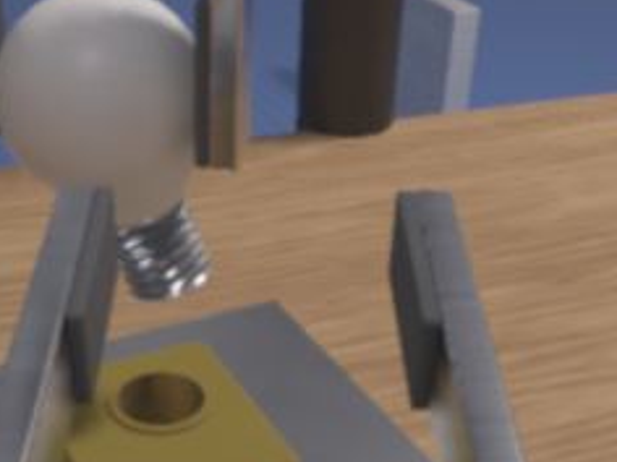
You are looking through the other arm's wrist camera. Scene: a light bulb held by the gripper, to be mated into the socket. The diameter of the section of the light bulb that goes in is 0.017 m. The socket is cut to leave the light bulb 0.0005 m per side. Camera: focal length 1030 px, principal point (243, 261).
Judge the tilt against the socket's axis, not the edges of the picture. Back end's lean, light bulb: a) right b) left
b
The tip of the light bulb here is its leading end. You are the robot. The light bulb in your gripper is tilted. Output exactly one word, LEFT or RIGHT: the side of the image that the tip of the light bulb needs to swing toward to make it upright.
LEFT
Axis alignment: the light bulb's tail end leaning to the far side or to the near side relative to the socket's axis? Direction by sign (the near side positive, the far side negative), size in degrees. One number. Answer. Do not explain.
-5
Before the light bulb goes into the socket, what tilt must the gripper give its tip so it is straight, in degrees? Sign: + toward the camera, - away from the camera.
-5°
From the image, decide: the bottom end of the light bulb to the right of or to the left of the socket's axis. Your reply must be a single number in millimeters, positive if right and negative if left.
2.5
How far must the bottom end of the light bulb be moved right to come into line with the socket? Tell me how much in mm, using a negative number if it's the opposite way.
-2.5
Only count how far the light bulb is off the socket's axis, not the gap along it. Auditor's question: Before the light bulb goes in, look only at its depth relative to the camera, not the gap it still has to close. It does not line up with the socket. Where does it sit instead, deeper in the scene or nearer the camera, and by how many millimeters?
Deeper in the scene, 3.5 mm
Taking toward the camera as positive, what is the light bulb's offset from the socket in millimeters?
-3.5 mm
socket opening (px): (160, 397)
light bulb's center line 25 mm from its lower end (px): (128, 166)
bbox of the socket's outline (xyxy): [116, 372, 204, 425]
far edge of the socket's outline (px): (160, 372)
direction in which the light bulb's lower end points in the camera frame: [0.28, 0.86, 0.42]
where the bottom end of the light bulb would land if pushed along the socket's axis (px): (172, 387)
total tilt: 18 degrees
